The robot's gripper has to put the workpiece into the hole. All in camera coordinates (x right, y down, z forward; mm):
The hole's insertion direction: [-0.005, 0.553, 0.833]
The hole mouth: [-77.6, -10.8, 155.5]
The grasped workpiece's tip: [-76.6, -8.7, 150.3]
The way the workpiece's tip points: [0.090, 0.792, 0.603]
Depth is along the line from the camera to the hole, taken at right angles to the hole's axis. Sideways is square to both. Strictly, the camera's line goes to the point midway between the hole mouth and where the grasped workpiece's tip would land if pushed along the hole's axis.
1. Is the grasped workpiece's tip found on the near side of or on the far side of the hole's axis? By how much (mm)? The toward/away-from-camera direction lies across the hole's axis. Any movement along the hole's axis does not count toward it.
Near side, 4.1 mm
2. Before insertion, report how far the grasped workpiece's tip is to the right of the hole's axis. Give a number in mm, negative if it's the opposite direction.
-2.3
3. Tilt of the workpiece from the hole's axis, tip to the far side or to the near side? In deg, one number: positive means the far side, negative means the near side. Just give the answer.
-18
